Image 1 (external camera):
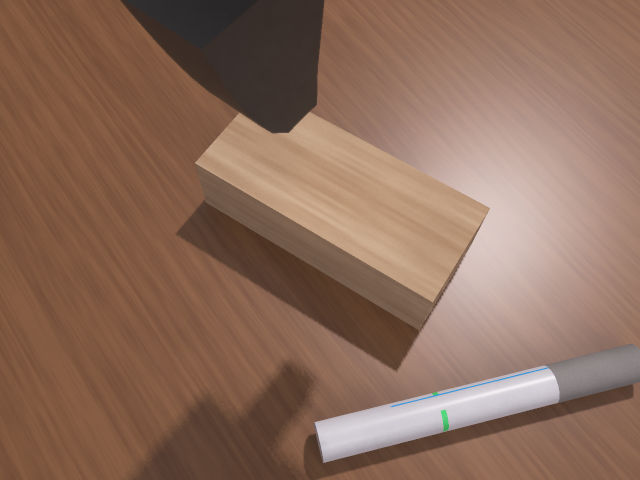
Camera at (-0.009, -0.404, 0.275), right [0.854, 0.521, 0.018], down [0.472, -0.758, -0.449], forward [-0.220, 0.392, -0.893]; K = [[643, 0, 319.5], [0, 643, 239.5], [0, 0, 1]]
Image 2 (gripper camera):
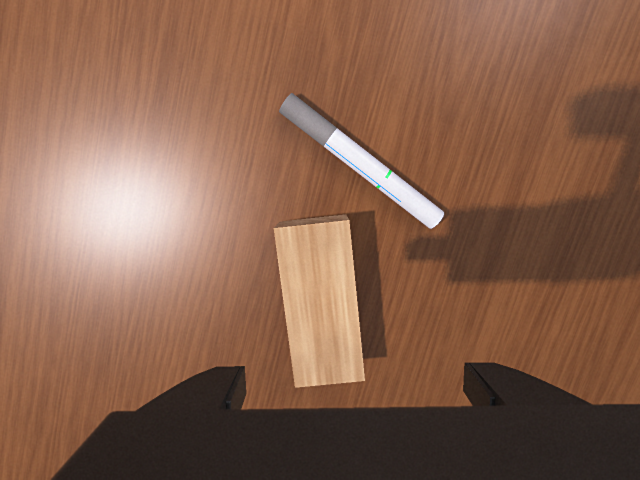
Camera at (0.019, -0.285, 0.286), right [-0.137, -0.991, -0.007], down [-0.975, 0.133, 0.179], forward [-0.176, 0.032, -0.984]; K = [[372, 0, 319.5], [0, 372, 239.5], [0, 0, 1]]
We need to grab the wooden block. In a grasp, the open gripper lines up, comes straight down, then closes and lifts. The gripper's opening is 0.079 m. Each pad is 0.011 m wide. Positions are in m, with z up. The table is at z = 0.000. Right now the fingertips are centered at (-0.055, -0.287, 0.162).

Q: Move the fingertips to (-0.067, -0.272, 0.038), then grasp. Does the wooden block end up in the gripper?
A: No

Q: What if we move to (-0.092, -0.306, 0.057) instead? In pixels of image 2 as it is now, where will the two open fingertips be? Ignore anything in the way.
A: (316, 338) and (436, 336)

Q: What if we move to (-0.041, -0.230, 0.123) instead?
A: (137, 320) and (307, 318)

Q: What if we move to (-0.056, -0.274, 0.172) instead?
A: (203, 402) and (436, 399)

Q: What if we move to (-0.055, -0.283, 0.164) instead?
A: (234, 383) and (454, 380)

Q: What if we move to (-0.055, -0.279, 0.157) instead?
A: (227, 375) and (436, 371)

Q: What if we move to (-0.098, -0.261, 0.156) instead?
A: (204, 475) and (401, 472)

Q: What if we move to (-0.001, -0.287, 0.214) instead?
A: (145, 276) and (543, 269)
